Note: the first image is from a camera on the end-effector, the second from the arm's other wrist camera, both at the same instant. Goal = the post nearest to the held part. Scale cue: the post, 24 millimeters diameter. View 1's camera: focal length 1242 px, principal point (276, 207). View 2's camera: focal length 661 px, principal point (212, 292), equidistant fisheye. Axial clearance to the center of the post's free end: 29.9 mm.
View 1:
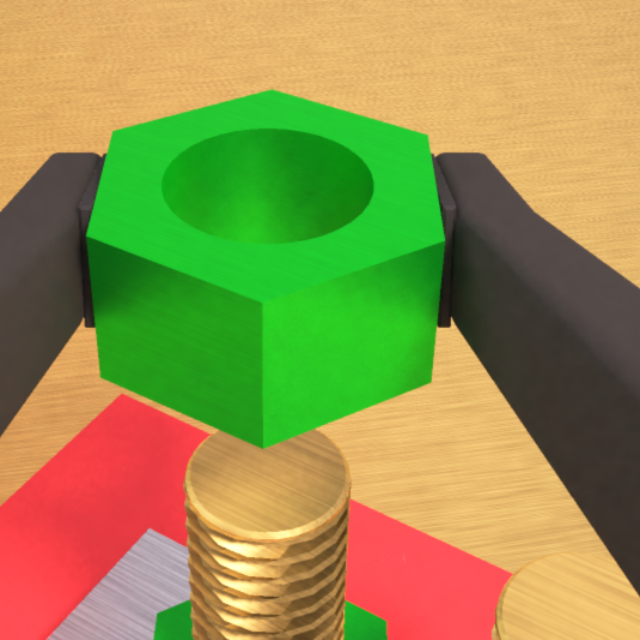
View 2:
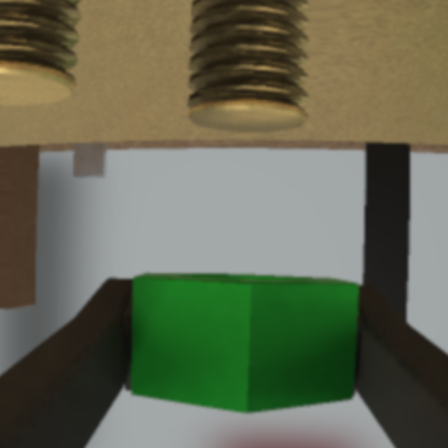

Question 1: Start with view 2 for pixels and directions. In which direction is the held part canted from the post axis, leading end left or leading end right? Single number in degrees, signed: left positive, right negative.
0
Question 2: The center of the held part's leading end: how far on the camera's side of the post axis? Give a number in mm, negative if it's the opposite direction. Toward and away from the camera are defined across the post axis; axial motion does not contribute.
4
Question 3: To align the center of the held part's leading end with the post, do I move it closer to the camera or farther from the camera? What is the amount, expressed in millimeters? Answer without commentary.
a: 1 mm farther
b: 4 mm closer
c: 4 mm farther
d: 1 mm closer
c
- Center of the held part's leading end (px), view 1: (267, 321)
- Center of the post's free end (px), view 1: (267, 471)
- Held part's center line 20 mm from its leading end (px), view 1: (267, 185)
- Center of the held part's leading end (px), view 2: (243, 277)
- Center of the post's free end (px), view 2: (247, 121)
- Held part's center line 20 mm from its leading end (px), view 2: (240, 383)
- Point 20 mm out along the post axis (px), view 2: (244, 224)
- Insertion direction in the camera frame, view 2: [0.03, -1.00, -0.06]
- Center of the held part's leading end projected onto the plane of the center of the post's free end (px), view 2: (247, 117)
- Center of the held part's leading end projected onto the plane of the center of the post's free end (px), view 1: (268, 492)
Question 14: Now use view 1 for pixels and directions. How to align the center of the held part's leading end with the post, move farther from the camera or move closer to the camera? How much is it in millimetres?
Farther, 4 mm
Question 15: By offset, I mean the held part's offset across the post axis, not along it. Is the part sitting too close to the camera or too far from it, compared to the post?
Too close
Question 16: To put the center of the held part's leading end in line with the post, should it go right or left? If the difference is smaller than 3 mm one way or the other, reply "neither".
neither
